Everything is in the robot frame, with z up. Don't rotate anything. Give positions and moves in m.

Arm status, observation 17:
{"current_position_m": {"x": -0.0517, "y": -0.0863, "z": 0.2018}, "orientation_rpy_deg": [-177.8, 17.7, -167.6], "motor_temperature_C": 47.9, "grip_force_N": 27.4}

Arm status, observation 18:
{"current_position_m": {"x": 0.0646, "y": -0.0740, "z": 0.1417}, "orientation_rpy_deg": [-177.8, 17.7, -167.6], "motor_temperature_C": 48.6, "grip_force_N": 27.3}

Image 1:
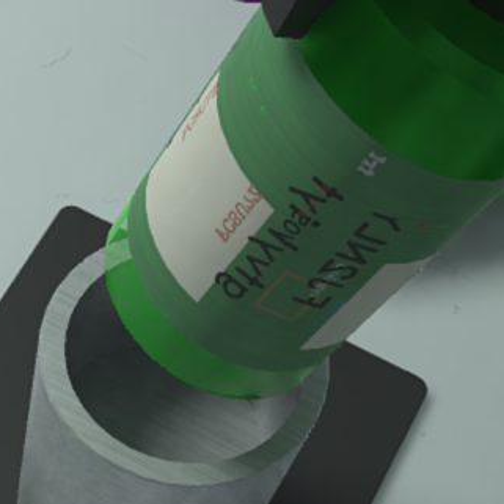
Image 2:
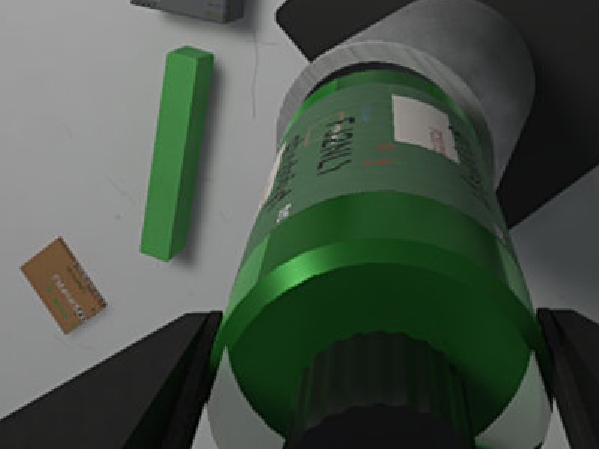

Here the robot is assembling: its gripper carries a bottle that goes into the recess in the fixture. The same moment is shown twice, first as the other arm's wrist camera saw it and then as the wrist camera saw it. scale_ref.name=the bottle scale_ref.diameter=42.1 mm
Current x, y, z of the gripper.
{"x": 0.0646, "y": -0.0740, "z": 0.1417}

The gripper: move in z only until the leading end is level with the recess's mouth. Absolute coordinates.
{"x": 0.0646, "y": -0.0740, "z": 0.1294}

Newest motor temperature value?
48.6 C
